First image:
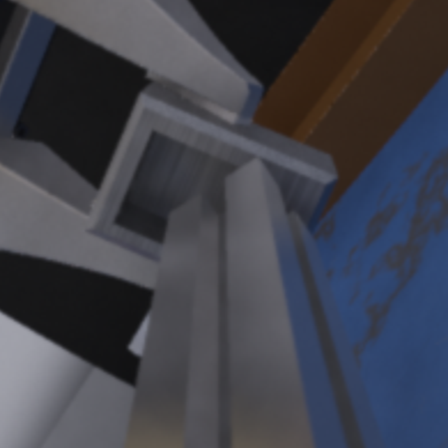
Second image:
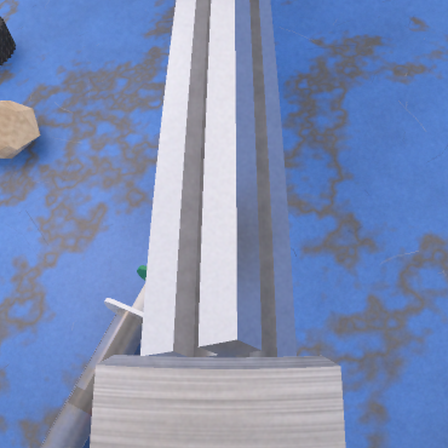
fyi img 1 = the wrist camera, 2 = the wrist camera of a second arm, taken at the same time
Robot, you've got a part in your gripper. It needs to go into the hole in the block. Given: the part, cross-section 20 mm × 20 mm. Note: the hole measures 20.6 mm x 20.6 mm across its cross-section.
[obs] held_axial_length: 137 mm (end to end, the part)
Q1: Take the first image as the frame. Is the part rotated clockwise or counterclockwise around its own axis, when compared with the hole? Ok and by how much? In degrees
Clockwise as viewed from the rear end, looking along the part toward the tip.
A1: 33.7° clockwise
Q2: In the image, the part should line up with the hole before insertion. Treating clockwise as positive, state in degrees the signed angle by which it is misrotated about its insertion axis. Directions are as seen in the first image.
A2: +33.7°
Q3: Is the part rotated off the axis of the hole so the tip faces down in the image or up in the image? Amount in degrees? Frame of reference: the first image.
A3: 1.2° up
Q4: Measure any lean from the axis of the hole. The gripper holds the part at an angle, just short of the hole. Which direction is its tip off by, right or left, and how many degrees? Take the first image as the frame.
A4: Left, 2.6 degrees
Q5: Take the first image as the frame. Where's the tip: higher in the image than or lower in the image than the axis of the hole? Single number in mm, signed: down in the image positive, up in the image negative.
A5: 4.5
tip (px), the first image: [242, 227]
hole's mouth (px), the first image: [181, 198]
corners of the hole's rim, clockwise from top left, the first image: [152, 129], [250, 171], [209, 264], [112, 223]
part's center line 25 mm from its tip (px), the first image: [246, 266]
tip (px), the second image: [220, 362]
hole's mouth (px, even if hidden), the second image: [222, 376]
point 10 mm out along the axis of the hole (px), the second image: [223, 314]
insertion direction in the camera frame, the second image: [0.00, 0.83, -0.56]
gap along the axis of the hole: 5.0 mm
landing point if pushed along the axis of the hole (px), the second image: [220, 389]
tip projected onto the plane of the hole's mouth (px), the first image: [243, 221]
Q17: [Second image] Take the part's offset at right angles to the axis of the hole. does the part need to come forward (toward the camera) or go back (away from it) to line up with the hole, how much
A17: forward, 13.0 mm
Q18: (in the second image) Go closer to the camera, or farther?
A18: Closer.
